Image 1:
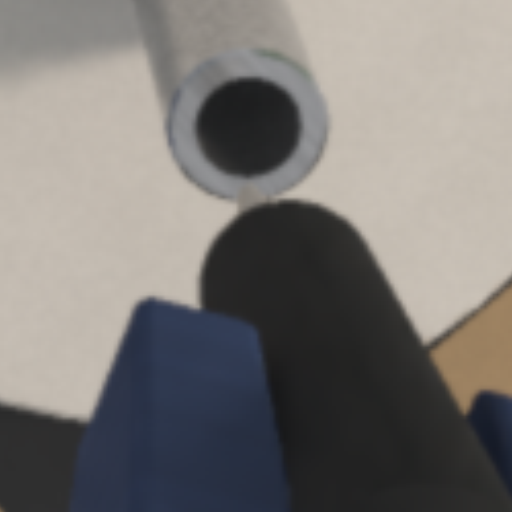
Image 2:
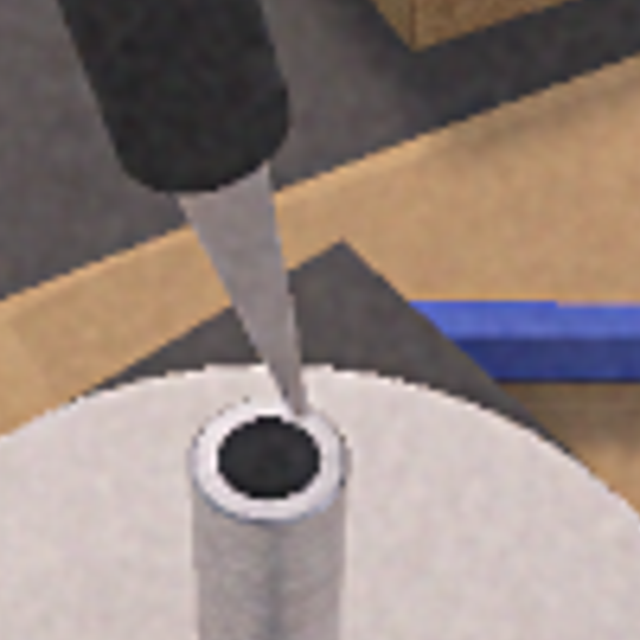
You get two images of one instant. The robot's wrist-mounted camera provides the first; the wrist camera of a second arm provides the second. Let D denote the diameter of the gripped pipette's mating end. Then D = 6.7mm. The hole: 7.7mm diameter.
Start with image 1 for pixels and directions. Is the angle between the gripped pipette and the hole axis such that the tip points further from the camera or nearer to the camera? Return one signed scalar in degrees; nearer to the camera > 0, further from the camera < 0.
-12

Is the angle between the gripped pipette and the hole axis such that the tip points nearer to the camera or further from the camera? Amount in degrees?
12° further

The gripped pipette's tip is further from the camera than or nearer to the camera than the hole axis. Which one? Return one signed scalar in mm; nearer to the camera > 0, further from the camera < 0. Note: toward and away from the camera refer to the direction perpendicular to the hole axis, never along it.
-2.0
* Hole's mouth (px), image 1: (248, 127)
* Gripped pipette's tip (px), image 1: (248, 194)
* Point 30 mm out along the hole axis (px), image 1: (305, 309)
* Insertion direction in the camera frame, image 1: [-0.04, -0.18, 0.98]
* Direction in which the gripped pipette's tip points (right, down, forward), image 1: [0.00, 0.03, 1.00]
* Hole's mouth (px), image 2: (268, 458)
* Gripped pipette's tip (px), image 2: (300, 412)
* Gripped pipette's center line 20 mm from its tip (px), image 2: (238, 229)
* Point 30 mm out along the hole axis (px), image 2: (268, 171)
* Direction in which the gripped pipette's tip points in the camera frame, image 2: [0.19, 0.55, 0.81]
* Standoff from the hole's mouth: 6.5 mm
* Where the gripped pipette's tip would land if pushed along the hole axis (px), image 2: (299, 468)
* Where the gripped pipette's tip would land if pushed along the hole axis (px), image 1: (237, 157)
